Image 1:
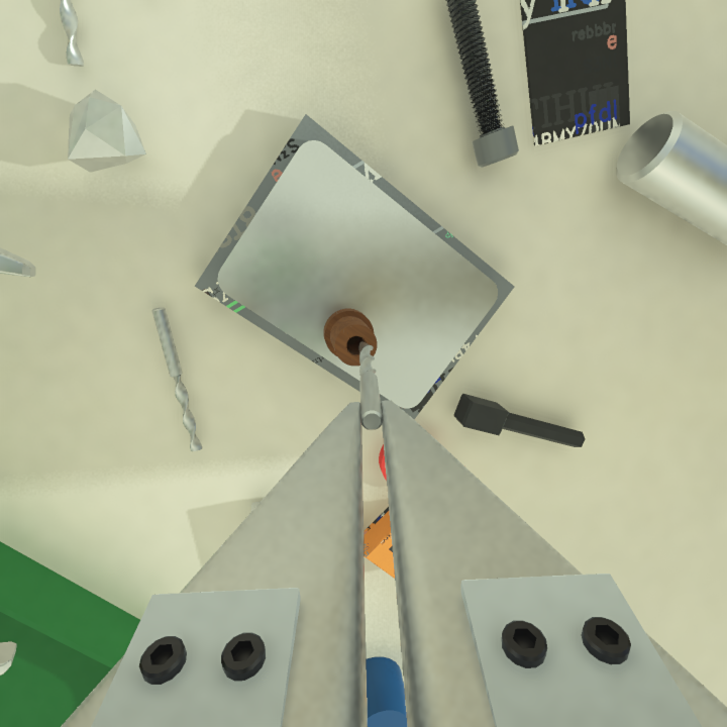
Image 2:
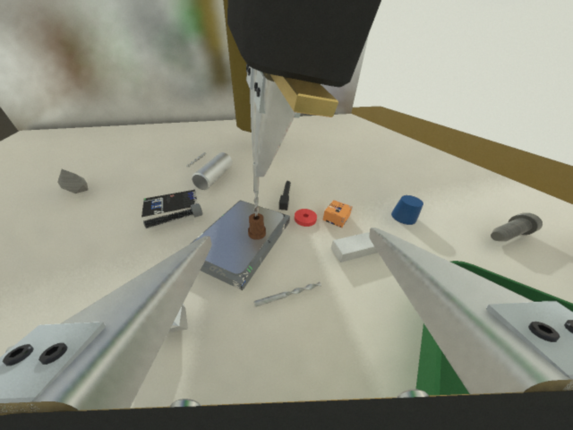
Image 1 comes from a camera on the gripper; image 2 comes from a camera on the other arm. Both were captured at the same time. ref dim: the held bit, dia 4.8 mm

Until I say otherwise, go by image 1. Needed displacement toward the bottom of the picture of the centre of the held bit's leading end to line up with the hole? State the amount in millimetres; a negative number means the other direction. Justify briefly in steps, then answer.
Leading end at (365,346), hole at (356,345)
Gap along the axis ≈ 0.4 mm
Pushed straight in, it lands at (365,346)
Its miss has a component of 0.8 px toward the bottom of the picture
Scale that way ≈ 2.83 px/mm
Offset = 0.8 / 2.83 = 0.3 mm
So: -0.3
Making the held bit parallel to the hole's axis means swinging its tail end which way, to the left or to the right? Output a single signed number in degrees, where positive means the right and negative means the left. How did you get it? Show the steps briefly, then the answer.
Leading end at (365,346)
50 mm back along its center line: (370,403)
If it were straight, that would be at (402,396)
The difference has a component of 31.3 px to the left
At about 4.09 px/mm, that's 31.3 / 4.09 = 7.7 mm
Its tail end leans asin(7.7 / 50) = 9° that way, so its leading end points to the right
So: 9
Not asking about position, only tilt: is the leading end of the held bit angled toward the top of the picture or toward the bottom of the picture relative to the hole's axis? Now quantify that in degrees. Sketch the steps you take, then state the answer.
Leading end at (365,346)
50 mm back along its center line: (370,403)
If it were straight, that would be at (402,396)
The difference has a component of 6.2 px toward the bottom of the picture
At about 3.92 px/mm, that's 6.2 / 3.92 = 1.6 mm
Its tail end leans asin(1.6 / 50) = 2° that way, so its leading end points toward the top of the picture
So: Up, 2 deg
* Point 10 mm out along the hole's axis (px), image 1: (361,353)
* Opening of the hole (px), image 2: (256,217)
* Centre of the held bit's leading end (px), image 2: (256,215)
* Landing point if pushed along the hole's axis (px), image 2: (256,215)
